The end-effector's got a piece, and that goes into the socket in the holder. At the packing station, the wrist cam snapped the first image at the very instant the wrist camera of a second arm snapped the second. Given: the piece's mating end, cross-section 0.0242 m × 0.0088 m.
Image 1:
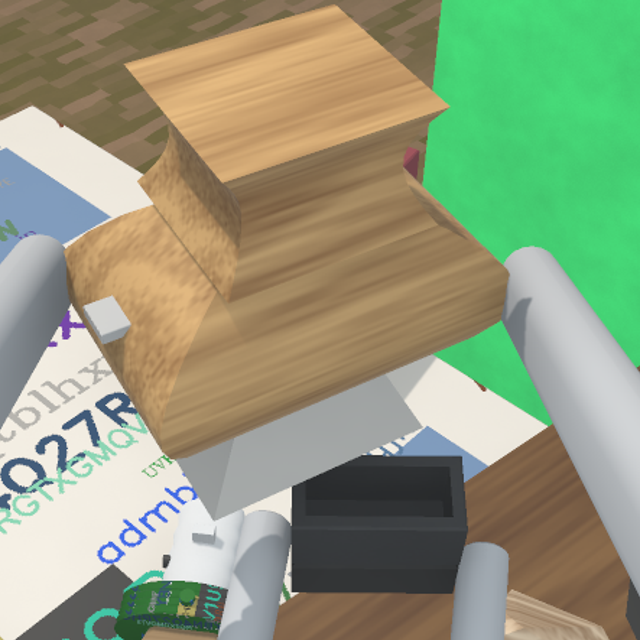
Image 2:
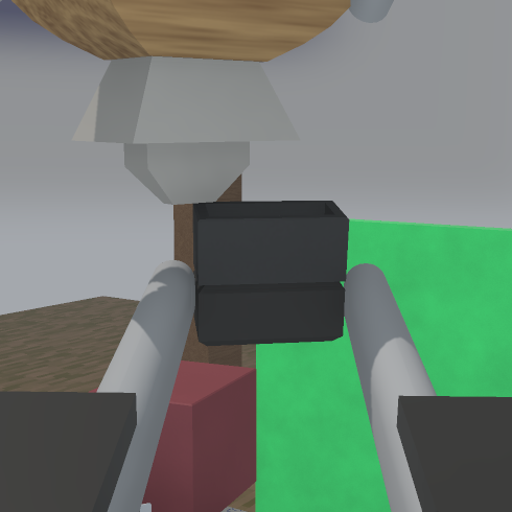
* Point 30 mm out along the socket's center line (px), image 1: (389, 395)
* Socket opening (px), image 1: (378, 490)
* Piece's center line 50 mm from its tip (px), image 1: (285, 254)
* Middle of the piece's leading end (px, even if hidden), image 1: (286, 470)
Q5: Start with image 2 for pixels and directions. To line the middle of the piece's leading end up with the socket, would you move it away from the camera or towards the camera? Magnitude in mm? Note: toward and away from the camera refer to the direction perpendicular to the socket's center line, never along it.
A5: Towards, 1.7 mm
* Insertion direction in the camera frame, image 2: [-0.04, 0.94, 0.35]
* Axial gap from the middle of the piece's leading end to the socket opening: 0.7 mm
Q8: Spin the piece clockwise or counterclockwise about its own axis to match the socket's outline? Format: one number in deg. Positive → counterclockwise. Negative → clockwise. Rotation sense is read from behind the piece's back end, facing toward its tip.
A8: -30
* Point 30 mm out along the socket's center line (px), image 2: (272, 57)
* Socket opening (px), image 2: (269, 209)
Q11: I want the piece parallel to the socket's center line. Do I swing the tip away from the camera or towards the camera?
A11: Away
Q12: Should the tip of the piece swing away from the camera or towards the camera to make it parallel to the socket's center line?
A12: Away
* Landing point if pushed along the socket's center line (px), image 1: (287, 472)
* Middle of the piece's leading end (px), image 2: (189, 202)
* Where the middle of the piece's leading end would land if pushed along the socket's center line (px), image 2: (189, 205)
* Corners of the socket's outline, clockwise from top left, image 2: (205, 204), (325, 202), (335, 214), (209, 216)
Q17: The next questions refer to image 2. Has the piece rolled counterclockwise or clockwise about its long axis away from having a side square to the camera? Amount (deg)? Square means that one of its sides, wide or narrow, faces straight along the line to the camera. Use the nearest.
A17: Counterclockwise, 33°
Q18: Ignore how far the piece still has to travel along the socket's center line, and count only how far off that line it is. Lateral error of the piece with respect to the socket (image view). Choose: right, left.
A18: Left
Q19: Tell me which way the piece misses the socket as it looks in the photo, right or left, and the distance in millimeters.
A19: Left, 16.2 millimeters
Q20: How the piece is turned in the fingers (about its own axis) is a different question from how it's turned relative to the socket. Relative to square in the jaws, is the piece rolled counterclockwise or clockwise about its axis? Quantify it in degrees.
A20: Counterclockwise, 30°
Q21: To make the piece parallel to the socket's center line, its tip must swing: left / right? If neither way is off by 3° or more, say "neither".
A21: neither
